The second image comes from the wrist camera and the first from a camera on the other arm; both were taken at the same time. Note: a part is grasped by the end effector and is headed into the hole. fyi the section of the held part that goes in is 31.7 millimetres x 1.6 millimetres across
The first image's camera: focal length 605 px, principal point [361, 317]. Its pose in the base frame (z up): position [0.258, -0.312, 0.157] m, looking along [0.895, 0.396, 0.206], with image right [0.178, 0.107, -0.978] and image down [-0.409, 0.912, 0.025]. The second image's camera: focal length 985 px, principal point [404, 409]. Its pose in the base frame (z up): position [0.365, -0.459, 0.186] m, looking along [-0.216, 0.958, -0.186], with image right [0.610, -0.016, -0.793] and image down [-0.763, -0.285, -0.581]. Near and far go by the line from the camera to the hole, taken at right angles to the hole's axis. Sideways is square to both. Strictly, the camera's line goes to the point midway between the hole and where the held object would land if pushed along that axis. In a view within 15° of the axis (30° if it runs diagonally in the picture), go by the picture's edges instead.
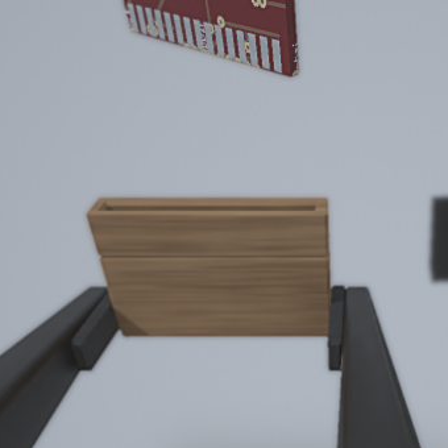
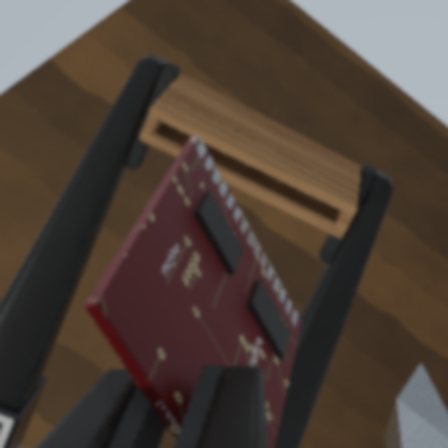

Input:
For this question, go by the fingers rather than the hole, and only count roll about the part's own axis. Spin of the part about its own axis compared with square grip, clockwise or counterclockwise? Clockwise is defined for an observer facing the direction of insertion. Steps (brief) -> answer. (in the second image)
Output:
Across its tip, its midline runs from [193, 136] to [297, 322]
Square in the fingers, that would run from [236, 127] to [259, 329]
So it's rolled about 22° counterclockwise
Answer: counterclockwise
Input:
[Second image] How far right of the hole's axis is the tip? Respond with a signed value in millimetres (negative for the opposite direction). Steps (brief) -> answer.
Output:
Tip at [248, 234], hole at [250, 174]
Gap along the axis ≈ 22.4 mm
Pushed straight in, it lands at [266, 186]
Its miss has a component of 19.4 px right
Scale that way ≈ 6.22 px/mm
Offset = 19.4 / 6.22 = 3.1 mm
Answer: 3.1
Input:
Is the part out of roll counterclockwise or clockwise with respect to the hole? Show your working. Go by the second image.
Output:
Across its tip, its midline runs from [193, 136] to [297, 322]
Matched to the hole, that would run from [145, 185] to [346, 281]
So it's rolled about 39° clockwise
Answer: clockwise
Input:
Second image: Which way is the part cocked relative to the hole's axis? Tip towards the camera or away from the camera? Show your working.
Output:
If it were straight, the part would be seen about 22° from end-on
It's seen about 25° from end-on
Its tail end leans 25 - 22 = 3° away from the camera, so its tip points towards the camera
Answer: towards
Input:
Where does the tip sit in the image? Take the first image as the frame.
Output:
[207, 52]
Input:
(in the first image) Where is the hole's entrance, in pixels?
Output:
[209, 206]
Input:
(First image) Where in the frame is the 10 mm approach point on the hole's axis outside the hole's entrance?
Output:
[199, 142]
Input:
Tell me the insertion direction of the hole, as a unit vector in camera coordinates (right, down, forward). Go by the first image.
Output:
[0.00, 0.80, 0.60]
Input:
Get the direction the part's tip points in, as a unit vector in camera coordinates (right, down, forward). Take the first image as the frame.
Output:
[0.00, 0.77, 0.64]
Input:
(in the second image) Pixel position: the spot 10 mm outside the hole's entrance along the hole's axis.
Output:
[241, 194]
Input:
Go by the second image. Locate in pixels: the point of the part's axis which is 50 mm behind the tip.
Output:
[175, 429]
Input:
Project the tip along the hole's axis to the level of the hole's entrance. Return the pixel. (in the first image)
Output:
[229, 207]
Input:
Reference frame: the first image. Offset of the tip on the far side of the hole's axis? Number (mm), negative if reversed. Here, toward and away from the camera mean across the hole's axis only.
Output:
-1.4
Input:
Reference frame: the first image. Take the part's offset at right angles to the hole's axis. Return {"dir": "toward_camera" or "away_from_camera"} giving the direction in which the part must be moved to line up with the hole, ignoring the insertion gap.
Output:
{"dir": "away_from_camera"}
